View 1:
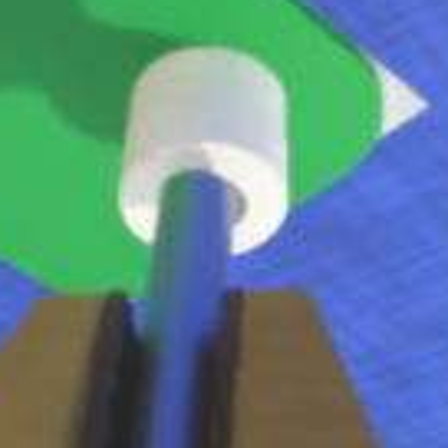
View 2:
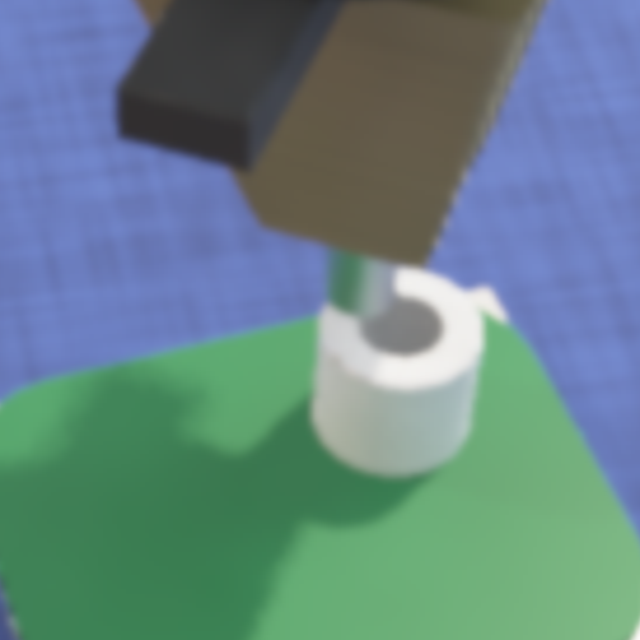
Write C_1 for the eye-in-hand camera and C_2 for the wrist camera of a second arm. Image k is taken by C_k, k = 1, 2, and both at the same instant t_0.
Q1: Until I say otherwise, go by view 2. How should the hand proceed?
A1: Shift the gripped peg 5 mm to the right and 1 mm nearer to the camera. Then push it straight in.
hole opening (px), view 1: (202, 205)
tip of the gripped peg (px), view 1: (197, 197)
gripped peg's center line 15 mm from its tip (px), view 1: (185, 318)
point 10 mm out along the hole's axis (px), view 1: (197, 282)
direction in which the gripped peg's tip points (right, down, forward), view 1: [-0.01, -0.61, 0.79]
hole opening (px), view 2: (401, 325)
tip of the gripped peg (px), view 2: (360, 291)
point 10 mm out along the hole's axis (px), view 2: (408, 260)
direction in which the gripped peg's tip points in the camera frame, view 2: [0.04, 0.67, 0.74]
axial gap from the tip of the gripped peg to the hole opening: 3 mm
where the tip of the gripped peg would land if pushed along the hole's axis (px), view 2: (358, 312)
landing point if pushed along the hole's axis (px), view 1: (198, 172)
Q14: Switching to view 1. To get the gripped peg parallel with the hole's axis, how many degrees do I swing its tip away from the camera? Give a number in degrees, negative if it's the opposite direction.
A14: -1.6
